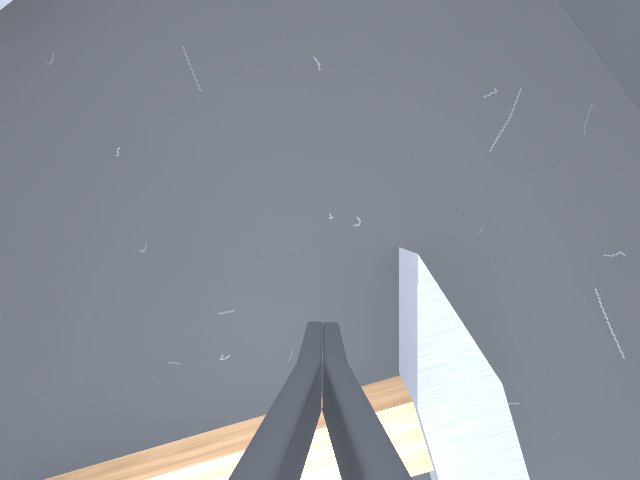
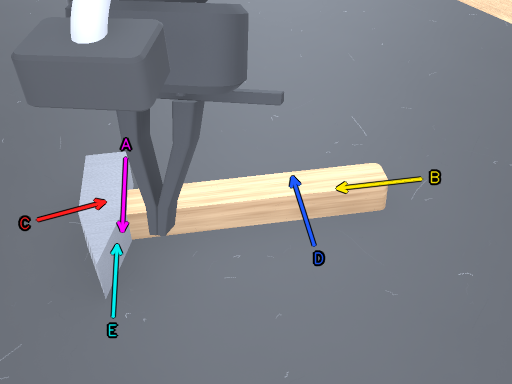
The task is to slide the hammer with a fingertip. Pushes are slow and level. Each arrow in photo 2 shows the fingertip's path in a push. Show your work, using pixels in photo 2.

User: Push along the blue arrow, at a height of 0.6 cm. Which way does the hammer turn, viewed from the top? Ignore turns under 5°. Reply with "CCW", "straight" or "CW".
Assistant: Center of mass: (121, 208)
Path: (314, 244) to (292, 177)
Looking along the push, its line passes 11.6 cm right of the center of mass.
Pushing on the right turns it counterclockwise.
Answer: CCW
